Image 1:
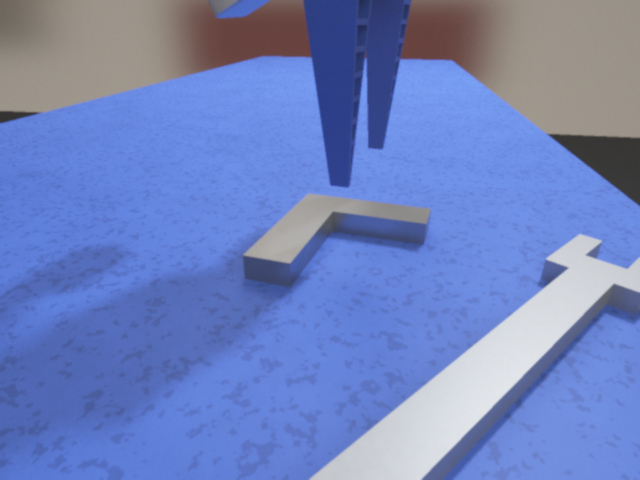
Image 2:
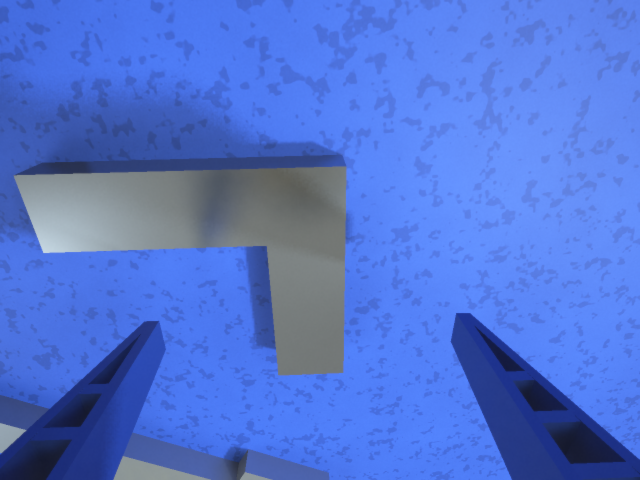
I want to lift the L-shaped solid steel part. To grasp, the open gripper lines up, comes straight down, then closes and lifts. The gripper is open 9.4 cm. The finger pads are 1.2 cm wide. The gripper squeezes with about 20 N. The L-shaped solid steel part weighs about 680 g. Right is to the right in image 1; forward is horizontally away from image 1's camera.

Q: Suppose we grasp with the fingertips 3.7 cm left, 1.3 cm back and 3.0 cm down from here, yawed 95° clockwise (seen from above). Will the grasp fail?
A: Yes
